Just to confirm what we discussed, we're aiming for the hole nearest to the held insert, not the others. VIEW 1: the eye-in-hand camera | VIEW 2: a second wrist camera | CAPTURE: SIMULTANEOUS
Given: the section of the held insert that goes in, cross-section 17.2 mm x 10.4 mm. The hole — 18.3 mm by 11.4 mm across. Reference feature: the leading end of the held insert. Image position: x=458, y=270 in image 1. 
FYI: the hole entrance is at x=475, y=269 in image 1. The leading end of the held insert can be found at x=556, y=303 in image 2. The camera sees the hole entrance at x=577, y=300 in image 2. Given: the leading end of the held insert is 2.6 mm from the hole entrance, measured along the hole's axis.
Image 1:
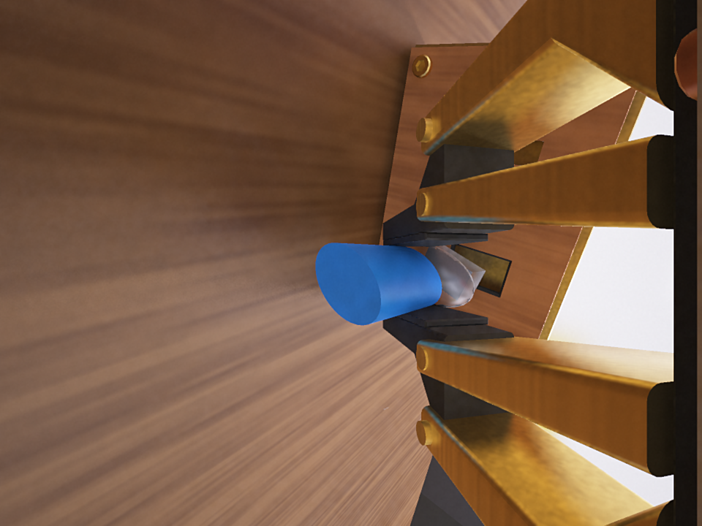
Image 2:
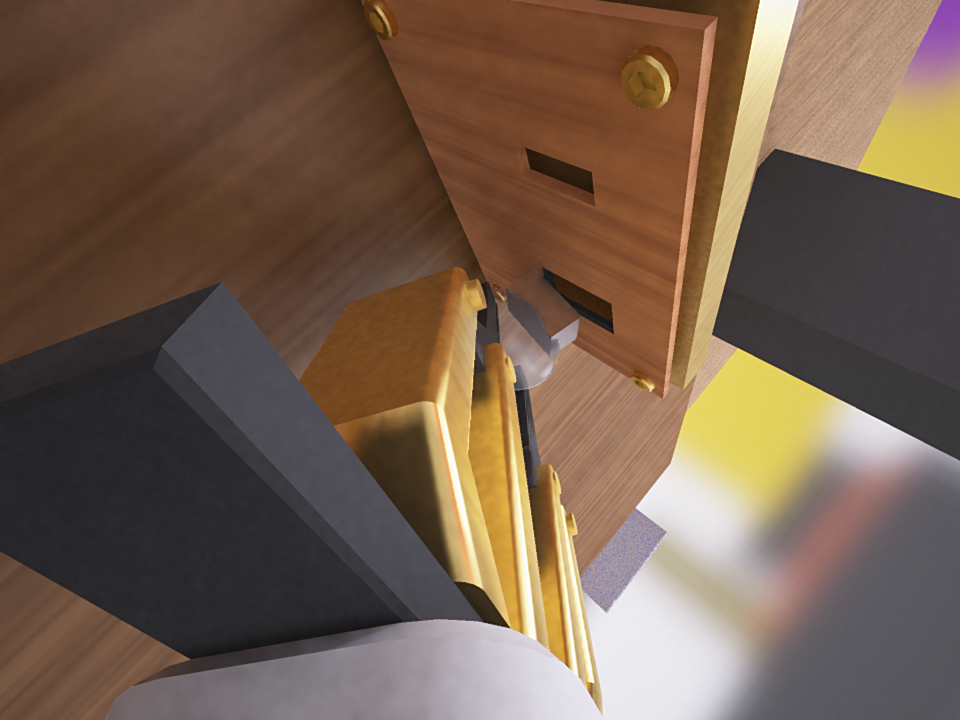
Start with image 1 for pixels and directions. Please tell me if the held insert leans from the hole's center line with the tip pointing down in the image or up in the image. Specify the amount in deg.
Down, 8.3°
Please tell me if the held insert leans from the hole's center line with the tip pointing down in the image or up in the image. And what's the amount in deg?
Down, 8.3°
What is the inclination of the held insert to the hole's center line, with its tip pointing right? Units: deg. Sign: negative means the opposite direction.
10.3
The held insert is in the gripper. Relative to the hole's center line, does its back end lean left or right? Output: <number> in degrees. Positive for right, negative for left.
-10.3
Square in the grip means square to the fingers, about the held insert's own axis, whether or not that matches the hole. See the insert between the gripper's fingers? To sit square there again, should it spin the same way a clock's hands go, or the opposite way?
It should spin the opposite way to a clock's hands, by 30.3°.
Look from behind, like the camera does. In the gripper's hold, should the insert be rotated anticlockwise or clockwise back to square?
It should be rotated anticlockwise by 30.3 degrees.
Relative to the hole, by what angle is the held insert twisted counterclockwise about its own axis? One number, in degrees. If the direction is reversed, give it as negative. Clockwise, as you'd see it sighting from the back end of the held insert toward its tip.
-9.6
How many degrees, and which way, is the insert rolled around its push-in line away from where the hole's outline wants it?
9.6° clockwise.
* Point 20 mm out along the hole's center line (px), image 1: x=450, y=285
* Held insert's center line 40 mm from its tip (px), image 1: x=374, y=279
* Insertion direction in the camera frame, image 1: [0.63, -0.22, 0.75]
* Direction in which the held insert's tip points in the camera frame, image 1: [0.75, -0.04, 0.66]
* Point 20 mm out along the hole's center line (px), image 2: x=523, y=361
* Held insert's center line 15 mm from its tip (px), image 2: x=507, y=336
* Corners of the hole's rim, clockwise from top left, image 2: x=544, y=270, x=608, y=304, x=611, y=331, x=552, y=297
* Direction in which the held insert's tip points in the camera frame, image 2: [0.82, -0.55, 0.16]
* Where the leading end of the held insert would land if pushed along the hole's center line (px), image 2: x=563, y=295
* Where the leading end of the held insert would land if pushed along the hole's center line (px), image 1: x=461, y=268
